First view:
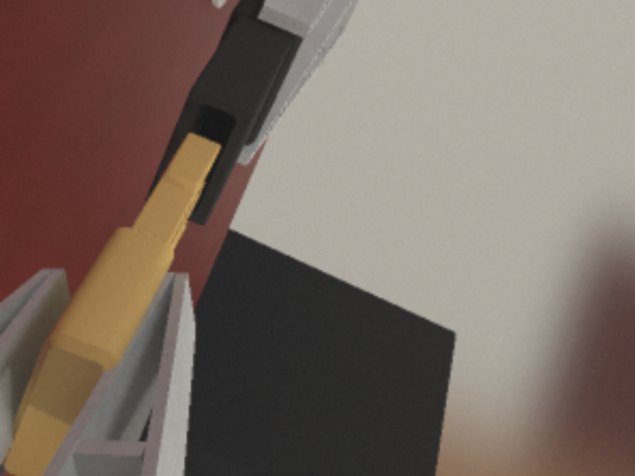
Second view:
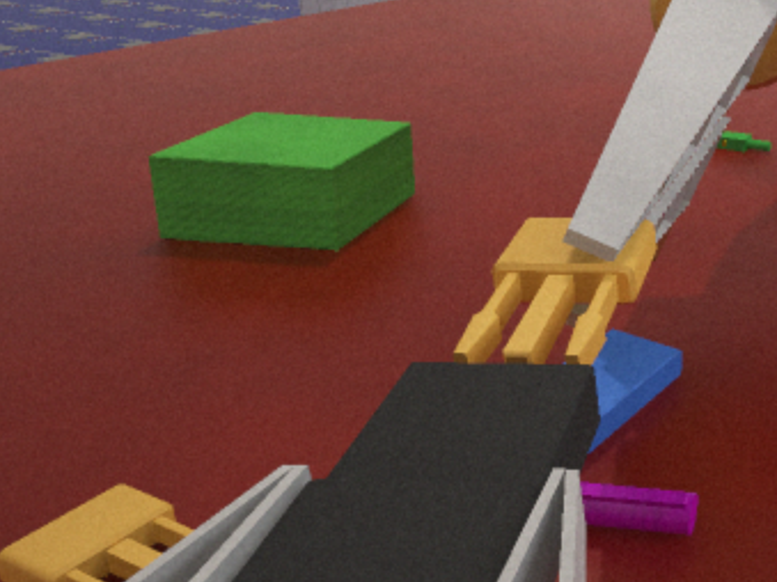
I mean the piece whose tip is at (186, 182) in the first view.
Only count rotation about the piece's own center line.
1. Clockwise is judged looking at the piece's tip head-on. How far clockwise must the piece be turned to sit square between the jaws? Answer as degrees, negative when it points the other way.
26
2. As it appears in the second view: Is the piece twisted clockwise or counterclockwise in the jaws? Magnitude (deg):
counterclockwise, 26 degrees
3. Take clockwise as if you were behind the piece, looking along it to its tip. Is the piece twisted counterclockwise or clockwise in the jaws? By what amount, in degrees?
clockwise, 26 degrees
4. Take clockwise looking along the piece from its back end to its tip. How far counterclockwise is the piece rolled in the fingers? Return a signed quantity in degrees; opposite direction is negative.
-26
